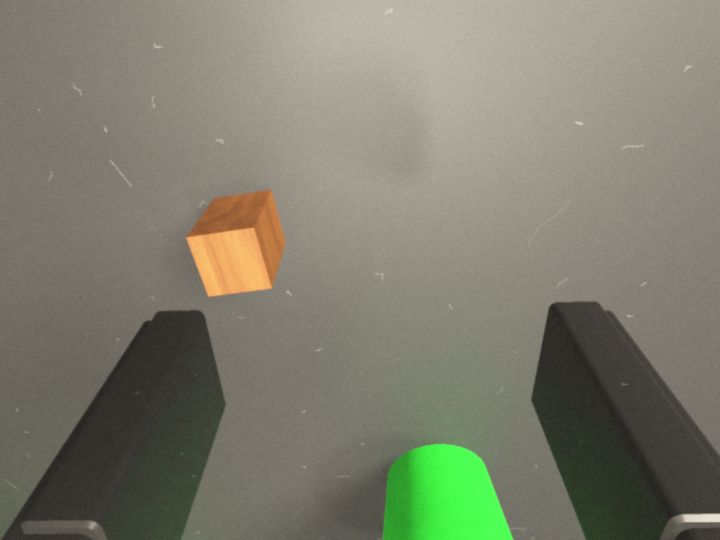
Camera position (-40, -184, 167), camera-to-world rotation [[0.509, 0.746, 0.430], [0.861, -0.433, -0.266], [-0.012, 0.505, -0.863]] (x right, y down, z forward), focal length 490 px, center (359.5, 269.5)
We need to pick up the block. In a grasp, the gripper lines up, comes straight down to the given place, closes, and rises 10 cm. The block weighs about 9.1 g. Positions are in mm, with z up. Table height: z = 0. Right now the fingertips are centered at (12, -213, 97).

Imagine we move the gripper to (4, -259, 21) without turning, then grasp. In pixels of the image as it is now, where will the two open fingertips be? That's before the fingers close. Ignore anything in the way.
(153, 247) and (328, 242)

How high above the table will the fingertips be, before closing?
21 mm

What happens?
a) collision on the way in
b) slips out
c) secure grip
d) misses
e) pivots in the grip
c

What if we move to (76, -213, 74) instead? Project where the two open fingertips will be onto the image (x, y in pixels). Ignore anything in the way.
(382, 458) and (594, 455)

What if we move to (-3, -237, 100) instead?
(53, 365) and (381, 359)

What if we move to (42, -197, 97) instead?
(368, 429) and (664, 425)

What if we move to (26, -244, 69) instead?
(185, 368) and (409, 364)

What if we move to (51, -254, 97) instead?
(182, 534) and (427, 531)

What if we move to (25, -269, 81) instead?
(92, 434) and (322, 431)
